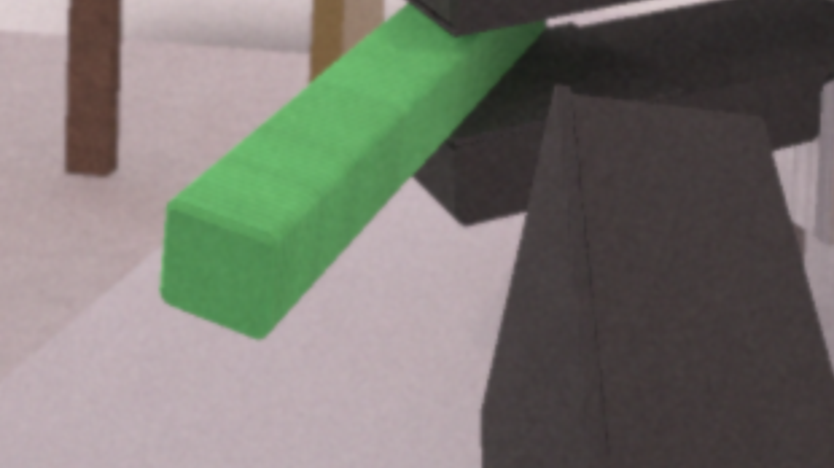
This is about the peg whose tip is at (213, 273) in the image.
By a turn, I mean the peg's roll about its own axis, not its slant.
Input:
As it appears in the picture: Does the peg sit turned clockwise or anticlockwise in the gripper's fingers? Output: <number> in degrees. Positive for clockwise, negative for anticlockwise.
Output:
+10
